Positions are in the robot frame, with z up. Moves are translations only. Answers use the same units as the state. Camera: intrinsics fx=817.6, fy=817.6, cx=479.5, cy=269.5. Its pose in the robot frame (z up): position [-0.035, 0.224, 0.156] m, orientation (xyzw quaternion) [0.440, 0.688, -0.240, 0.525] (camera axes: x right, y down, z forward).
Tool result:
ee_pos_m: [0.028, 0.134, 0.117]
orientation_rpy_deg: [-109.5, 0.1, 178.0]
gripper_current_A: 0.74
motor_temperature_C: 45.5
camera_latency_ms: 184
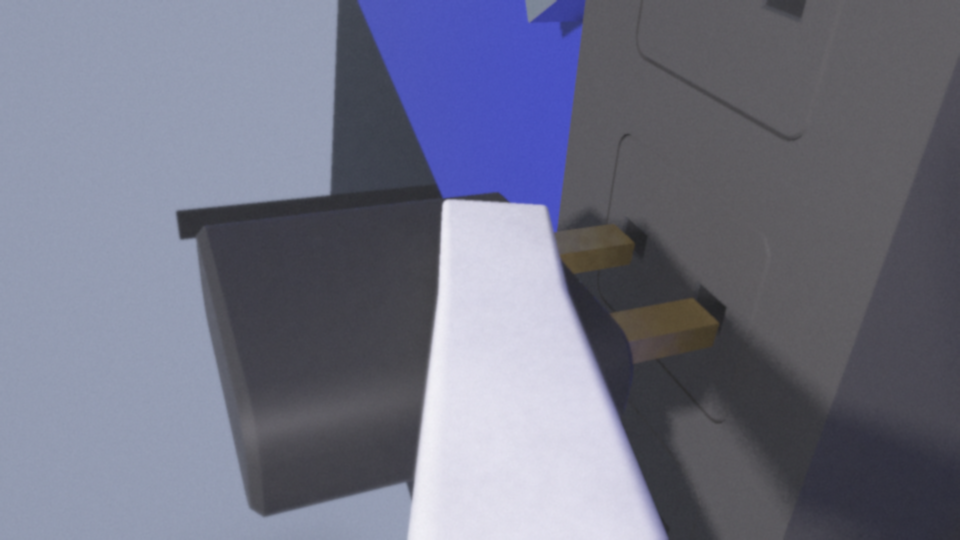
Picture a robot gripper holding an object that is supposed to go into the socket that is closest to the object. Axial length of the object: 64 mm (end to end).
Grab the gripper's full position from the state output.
[0.028, 0.134, 0.117]
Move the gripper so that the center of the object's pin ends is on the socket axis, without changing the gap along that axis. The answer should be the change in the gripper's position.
[0.002, -0.005, 0.000]
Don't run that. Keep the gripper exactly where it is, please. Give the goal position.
[0.028, 0.134, 0.117]
